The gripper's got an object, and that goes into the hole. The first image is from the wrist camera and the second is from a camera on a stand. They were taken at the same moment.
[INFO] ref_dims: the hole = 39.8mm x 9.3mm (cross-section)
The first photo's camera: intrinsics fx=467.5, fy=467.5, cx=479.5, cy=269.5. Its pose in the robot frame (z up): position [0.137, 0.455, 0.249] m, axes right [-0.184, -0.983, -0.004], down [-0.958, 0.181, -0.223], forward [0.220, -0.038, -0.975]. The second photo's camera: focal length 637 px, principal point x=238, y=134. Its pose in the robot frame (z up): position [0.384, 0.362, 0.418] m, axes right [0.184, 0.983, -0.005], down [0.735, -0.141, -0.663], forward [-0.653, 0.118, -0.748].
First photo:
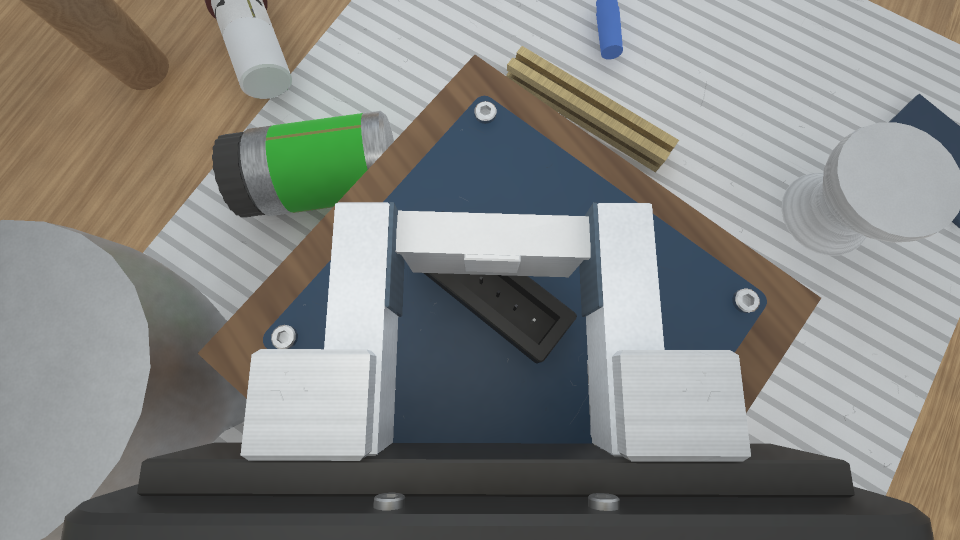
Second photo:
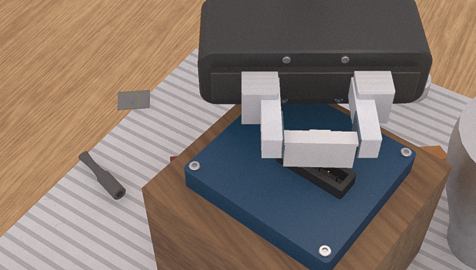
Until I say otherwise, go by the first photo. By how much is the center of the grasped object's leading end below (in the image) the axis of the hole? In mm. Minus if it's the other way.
-5.1
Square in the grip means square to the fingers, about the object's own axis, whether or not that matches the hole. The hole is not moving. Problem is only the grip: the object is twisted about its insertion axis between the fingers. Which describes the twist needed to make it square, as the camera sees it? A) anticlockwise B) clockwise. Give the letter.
A
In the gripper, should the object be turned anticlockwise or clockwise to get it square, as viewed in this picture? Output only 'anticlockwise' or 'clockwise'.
anticlockwise
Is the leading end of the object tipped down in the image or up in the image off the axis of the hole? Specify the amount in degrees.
0 degrees
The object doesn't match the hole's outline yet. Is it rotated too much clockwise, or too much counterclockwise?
It's rotated too much counterclockwise.
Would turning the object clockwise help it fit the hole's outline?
Yes.
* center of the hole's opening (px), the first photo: x=489, y=283
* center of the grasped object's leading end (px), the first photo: x=491, y=258
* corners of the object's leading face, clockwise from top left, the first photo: x=415, y=240, x=568, y=244, x=568, y=277, x=413, y=272
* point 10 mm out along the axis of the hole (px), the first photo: x=490, y=275
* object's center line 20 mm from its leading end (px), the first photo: x=493, y=235
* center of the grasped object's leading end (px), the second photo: x=317, y=161
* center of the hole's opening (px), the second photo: x=315, y=162
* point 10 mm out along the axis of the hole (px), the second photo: x=317, y=151
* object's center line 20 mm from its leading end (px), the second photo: x=320, y=138
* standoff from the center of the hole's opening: 7.0 mm
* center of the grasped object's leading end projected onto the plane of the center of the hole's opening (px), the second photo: x=316, y=169
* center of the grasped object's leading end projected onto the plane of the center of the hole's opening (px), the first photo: x=490, y=265
